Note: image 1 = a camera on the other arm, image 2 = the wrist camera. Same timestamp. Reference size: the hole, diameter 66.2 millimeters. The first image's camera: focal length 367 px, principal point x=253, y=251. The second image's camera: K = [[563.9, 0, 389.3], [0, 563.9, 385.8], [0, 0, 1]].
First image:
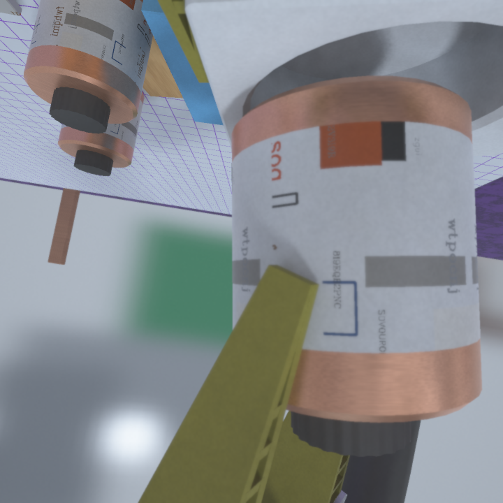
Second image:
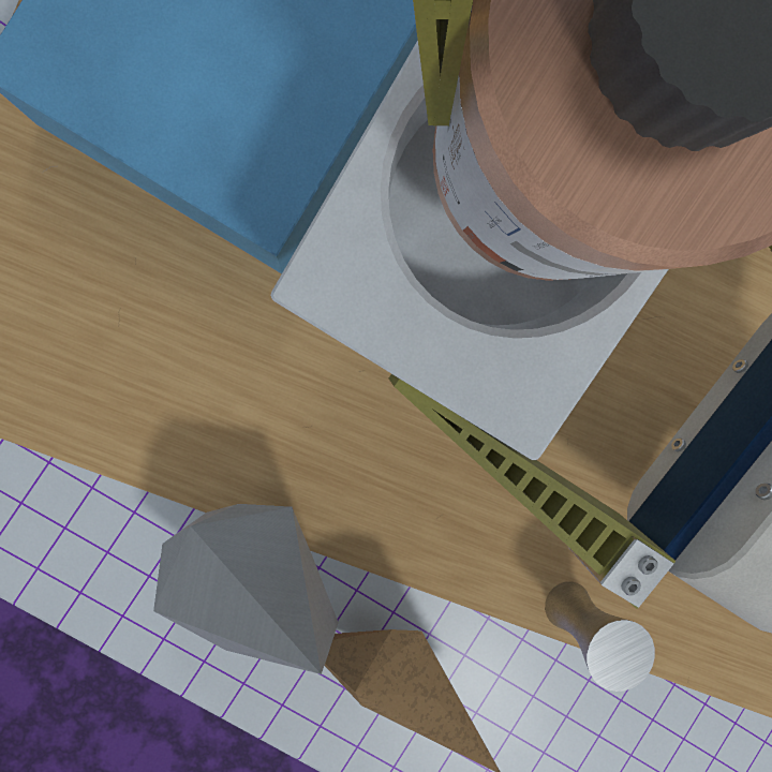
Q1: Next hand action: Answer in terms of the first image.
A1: Move the grasped object 8.9 mm right. Then guide it straight in.
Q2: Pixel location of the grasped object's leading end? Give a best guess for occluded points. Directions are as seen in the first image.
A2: x=342, y=129
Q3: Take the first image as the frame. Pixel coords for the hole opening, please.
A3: x=377, y=112
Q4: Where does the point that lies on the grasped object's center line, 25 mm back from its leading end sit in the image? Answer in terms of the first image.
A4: x=344, y=226
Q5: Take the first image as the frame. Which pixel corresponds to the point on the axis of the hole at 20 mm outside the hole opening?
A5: x=380, y=189
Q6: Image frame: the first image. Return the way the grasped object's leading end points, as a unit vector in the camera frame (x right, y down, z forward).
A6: [-0.01, -1.00, 0.05]
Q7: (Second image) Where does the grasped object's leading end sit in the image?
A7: x=554, y=156
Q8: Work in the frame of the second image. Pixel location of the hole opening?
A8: x=524, y=193
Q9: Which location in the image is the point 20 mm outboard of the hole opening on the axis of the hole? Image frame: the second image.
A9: x=548, y=175
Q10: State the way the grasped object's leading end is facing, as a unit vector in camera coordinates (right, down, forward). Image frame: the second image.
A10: [0.00, -0.16, 0.99]
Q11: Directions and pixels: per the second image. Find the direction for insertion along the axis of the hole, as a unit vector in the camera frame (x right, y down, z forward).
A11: [0.00, -0.16, 0.99]
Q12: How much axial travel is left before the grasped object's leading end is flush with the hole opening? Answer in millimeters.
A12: 4.5 mm
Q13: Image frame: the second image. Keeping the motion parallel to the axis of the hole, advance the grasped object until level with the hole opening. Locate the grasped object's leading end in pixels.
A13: x=549, y=160
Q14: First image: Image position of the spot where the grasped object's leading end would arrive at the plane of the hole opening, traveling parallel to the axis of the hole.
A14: x=341, y=112
